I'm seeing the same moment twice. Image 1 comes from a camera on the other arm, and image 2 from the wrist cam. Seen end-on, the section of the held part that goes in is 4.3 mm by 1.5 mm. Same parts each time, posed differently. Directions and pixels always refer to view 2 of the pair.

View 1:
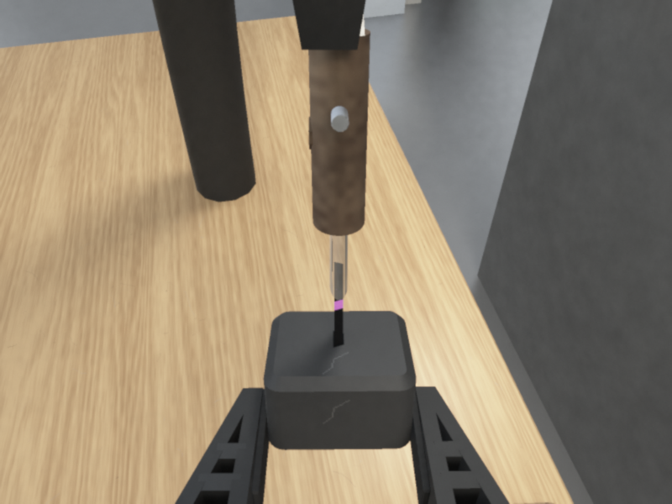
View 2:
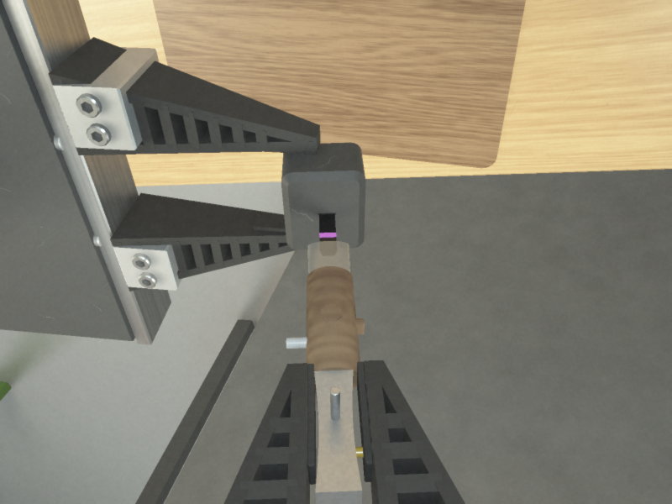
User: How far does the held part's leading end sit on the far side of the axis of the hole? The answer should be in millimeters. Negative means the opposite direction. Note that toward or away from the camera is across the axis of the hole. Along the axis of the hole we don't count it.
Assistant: 0.0
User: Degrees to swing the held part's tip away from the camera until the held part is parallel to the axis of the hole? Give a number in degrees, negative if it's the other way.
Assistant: 0.0
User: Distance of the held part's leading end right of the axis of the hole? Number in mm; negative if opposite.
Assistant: 0.0
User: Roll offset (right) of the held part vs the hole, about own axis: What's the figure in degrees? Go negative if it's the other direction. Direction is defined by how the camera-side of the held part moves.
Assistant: 0.0
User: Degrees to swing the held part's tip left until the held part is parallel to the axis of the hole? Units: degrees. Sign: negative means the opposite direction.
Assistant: 0.0
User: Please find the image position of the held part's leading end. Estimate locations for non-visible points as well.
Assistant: (327, 216)

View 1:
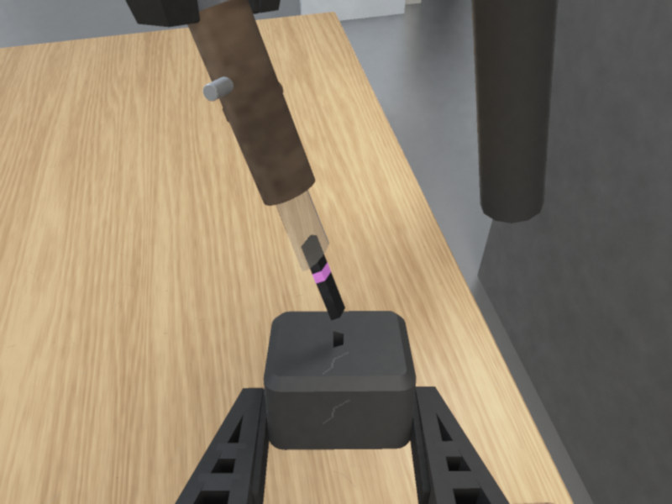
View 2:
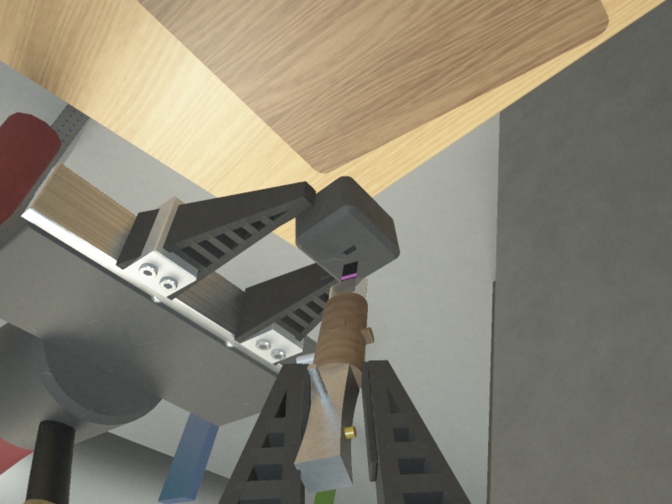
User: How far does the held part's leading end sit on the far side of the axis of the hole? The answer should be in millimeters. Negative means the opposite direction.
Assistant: 0.1
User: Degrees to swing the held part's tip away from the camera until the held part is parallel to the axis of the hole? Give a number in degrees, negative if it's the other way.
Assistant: -19.1
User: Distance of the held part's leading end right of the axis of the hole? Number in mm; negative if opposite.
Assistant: 0.0
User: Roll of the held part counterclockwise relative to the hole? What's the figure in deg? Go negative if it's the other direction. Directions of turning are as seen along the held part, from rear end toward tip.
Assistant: -20.4
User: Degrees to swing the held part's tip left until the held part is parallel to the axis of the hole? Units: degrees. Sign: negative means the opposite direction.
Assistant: 6.0
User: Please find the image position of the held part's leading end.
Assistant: (351, 265)

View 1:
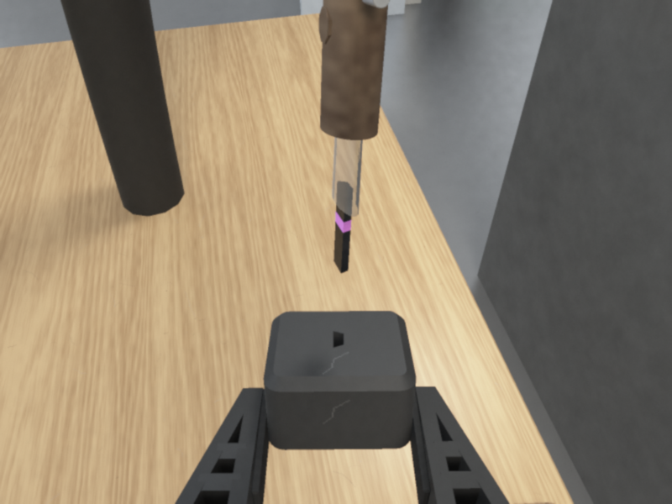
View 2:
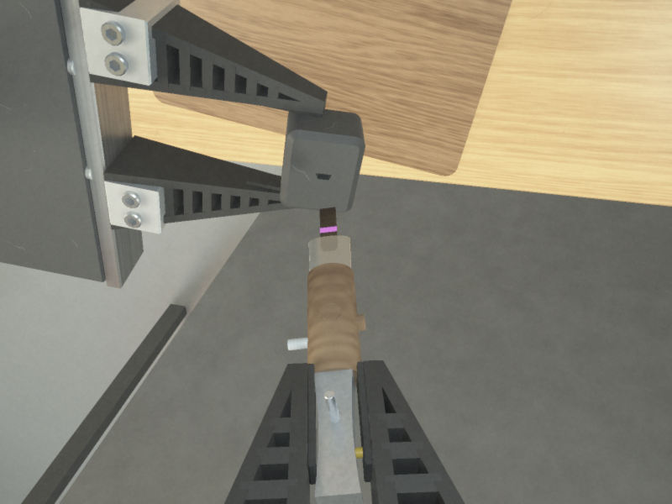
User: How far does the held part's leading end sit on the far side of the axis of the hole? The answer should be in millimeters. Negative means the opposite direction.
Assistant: 0.6
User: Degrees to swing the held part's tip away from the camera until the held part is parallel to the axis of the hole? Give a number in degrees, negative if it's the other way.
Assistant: 2.4
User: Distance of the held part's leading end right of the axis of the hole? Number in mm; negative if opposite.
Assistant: 0.9
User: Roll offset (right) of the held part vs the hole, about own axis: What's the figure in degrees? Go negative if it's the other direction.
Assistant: -16.2
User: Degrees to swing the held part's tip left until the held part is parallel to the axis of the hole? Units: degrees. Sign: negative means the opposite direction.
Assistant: 0.1
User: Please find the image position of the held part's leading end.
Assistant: (327, 210)
